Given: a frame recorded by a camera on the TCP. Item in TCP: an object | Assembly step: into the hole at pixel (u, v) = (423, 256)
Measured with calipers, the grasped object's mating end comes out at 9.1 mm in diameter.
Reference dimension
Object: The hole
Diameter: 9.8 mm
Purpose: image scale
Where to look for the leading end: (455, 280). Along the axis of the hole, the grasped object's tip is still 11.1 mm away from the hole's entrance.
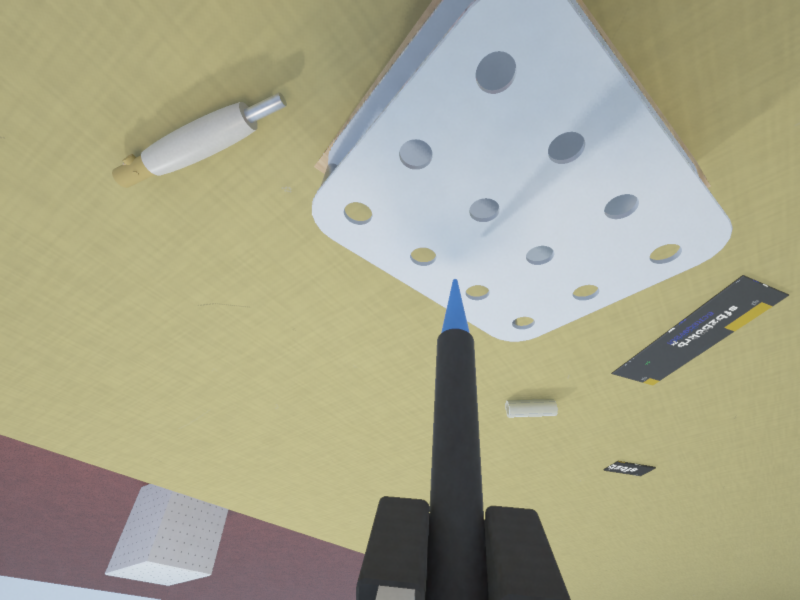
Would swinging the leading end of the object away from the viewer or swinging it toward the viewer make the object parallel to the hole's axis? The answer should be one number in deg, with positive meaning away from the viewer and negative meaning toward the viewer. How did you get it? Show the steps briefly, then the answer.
If it were straight, the object would be seen about 49° from end-on
It's seen about 37° from end-on
Its tail end leans 49 - 37 = 12° toward the viewer, so its leading end points away from the viewer
Final answer: -12

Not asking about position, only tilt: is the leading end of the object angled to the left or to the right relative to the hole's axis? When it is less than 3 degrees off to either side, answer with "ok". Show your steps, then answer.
Leading end at (455, 280)
50 mm back along its center line: (455, 397)
If it were straight, that would be at (456, 417)
The difference has a component of 2.5 px to the left
At about 3.79 px/mm, that's 2.5 / 3.79 = 0.7 mm
Its tail end leans asin(0.7 / 50) = 1° that way, so its leading end points to the right
Final answer: ok

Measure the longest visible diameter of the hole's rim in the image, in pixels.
26

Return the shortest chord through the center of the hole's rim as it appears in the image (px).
18

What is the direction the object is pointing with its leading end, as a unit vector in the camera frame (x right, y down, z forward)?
[0.10, -0.63, 0.77]

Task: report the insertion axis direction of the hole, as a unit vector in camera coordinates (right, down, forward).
[0.08, -0.78, 0.62]

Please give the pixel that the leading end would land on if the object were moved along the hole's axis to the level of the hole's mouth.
(454, 258)
